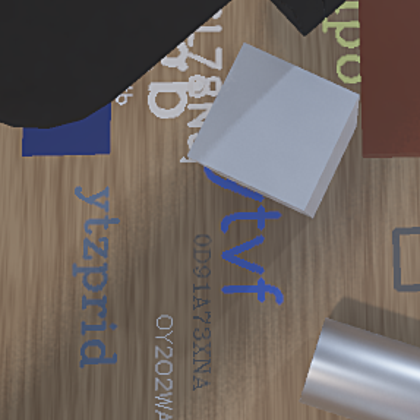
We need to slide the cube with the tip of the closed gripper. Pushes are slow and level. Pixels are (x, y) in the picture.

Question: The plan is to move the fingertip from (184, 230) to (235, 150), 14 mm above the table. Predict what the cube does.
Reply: It slides, and turns clockwise by about 30° (seen from above).
